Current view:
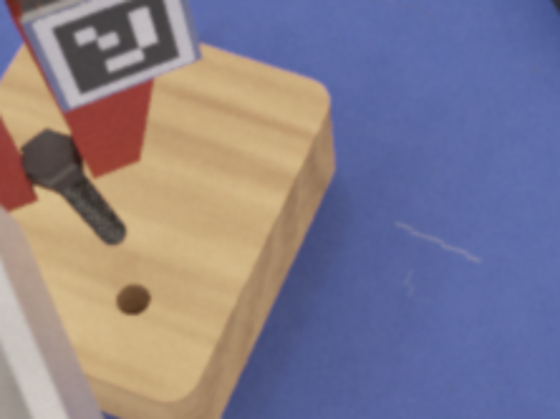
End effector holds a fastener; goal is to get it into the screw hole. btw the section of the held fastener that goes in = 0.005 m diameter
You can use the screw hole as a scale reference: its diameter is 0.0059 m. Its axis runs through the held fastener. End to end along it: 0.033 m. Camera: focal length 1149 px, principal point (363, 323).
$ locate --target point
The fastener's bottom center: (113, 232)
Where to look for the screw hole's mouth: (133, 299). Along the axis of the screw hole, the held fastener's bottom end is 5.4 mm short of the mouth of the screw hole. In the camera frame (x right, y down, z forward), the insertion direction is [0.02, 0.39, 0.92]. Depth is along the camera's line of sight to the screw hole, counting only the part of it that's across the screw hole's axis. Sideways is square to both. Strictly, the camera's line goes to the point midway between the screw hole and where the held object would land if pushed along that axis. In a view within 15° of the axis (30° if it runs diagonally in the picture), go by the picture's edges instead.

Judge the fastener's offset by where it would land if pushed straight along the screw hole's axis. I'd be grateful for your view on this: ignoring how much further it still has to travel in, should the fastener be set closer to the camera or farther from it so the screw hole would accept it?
closer

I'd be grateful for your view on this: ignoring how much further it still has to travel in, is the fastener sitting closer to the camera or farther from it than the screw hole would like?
farther

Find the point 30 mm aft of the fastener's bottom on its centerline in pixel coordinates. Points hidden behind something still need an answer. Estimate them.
(54, 162)

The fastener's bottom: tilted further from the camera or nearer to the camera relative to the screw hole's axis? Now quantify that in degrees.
further, 6°

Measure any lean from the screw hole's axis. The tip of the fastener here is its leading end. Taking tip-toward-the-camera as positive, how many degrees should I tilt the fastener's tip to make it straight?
6 degrees

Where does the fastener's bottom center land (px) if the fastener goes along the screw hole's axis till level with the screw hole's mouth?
(120, 247)

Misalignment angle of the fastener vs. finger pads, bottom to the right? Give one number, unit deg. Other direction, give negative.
+6

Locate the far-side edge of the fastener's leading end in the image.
(107, 221)

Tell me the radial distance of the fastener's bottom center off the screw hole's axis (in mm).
10.2 mm
